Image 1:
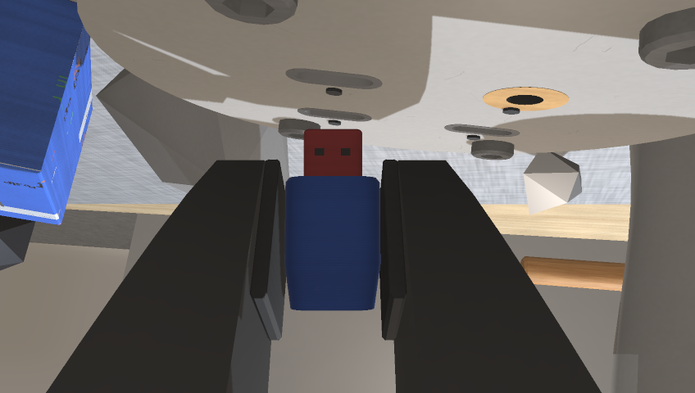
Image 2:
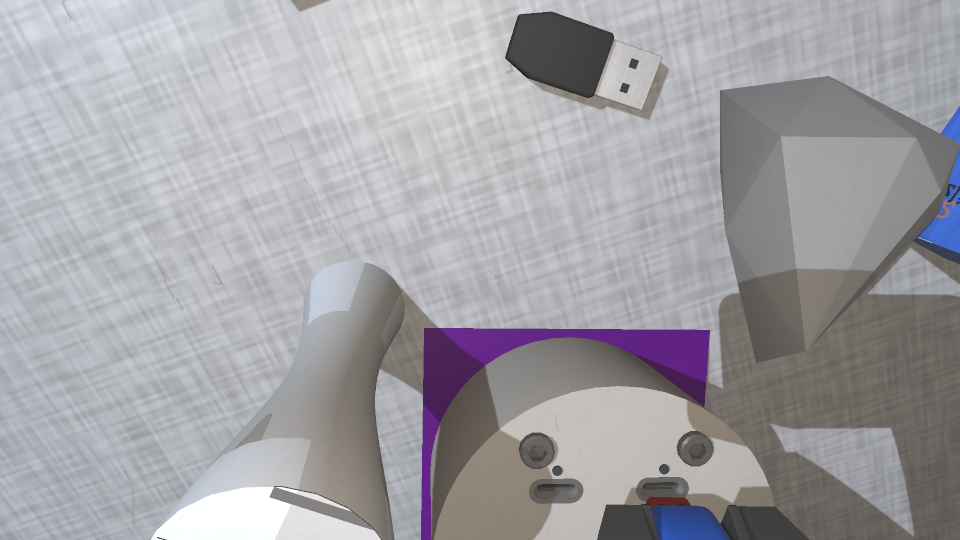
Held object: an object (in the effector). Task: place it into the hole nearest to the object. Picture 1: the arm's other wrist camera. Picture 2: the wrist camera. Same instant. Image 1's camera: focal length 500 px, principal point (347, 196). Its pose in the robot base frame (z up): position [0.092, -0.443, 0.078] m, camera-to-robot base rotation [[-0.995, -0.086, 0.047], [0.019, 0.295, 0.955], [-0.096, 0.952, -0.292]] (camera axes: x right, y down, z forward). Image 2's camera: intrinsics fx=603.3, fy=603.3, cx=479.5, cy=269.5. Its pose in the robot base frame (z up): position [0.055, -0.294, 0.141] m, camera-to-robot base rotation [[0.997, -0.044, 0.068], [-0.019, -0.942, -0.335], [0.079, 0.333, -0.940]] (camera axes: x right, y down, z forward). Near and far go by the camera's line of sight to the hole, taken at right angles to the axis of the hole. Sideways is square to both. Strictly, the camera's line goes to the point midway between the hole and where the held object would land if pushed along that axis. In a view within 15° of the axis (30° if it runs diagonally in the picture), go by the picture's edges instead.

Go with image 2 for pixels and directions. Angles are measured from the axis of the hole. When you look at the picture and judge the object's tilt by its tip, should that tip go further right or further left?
The tip should go further left.
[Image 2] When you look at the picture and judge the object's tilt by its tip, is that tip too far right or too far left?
The tip is too far right.
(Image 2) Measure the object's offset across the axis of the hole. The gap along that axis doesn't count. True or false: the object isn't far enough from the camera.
False
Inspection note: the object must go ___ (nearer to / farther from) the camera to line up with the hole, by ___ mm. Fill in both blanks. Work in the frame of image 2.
Nearer to, 1.0 mm
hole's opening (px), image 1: (334, 114)
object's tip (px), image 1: (332, 130)
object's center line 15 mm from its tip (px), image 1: (332, 235)
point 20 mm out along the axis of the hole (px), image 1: (319, 251)
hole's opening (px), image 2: (662, 489)
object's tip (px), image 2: (667, 502)
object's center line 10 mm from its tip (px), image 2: (683, 531)
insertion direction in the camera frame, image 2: [-0.09, -0.12, 0.99]
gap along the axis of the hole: 2.6 mm
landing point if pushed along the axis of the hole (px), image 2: (661, 495)
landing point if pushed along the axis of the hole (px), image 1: (334, 112)
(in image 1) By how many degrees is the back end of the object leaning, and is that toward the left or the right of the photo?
6°, toward the right.
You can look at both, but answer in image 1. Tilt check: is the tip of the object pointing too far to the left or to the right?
left
